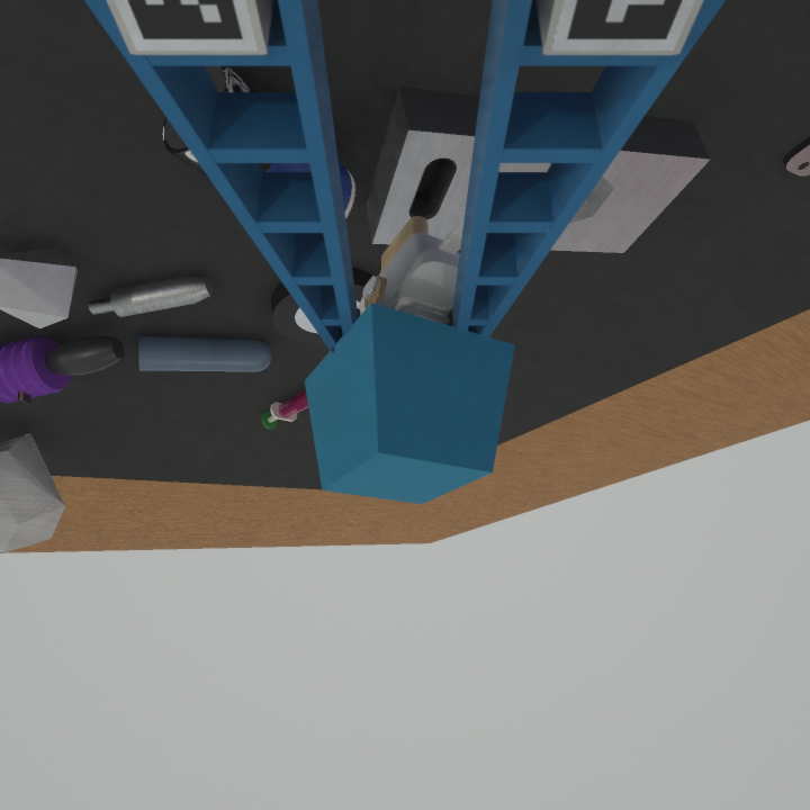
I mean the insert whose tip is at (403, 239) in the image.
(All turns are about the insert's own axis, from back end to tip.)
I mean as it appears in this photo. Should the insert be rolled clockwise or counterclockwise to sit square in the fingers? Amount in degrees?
28° counterclockwise
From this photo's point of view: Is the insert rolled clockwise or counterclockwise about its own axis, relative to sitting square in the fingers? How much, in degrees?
28° clockwise
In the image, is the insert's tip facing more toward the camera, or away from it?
Away
